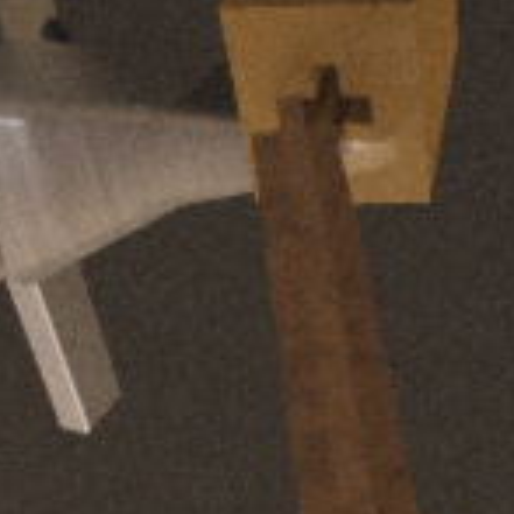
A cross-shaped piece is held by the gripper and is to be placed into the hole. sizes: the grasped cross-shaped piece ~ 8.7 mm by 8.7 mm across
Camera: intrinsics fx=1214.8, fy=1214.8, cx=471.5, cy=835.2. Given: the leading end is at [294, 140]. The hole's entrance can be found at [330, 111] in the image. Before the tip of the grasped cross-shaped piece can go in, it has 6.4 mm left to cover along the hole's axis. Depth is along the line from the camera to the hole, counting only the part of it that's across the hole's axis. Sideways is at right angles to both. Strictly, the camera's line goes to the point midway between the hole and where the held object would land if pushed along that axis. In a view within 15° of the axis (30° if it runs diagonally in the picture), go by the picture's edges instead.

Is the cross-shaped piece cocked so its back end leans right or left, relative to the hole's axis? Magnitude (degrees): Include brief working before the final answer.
Leading end at [294, 140]
50 mm back along its center line: [349, 456]
If it were straight, that would be at [197, 449]
The difference has a component of 147.0 px right
At about 13.03 px/mm, that's 147.0 / 13.03 = 11.3 mm
Its back end leans asin(11.3 / 50) = 13° that way, so its leading end points left
So: 13 degrees right

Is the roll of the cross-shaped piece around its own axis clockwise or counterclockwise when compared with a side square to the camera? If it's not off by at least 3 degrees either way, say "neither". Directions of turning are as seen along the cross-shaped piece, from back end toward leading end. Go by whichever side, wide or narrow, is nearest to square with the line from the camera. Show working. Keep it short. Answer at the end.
Across its leading end, its midline runs from [252, 145] to [336, 134]
Square to the camera, that would run from [252, 146] to [336, 134]
So it's rolled about 0°
So: neither

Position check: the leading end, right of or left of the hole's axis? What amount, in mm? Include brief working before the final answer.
Leading end at [294, 140], hole at [330, 111]
Gap along the axis ≈ 6.4 mm
Pushed straight in, it lands at [304, 110]
Its miss has a component of 25.2 px left
Scale that way ≈ 10.01 px/mm
Offset = 25.2 / 10.01 = 2.5 mm
So: 2.5 mm left

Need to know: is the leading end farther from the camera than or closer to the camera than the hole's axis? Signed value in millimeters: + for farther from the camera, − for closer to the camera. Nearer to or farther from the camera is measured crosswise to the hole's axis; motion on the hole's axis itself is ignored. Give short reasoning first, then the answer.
Leading end at [294, 140], hole at [330, 111]
Gap along the axis ≈ 6.4 mm
Pushed straight in, it lands at [304, 110]
Its miss has a component of 10.8 px farther from the camera
Scale that way ≈ 9.59 px/mm
Offset = 10.8 / 9.59 = 1.1 mm
So: 1.1

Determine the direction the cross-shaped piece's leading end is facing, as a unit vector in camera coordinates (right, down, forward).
[-0.17, -0.82, 0.55]

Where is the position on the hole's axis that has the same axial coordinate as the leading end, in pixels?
[321, 140]

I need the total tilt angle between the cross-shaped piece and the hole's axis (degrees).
14
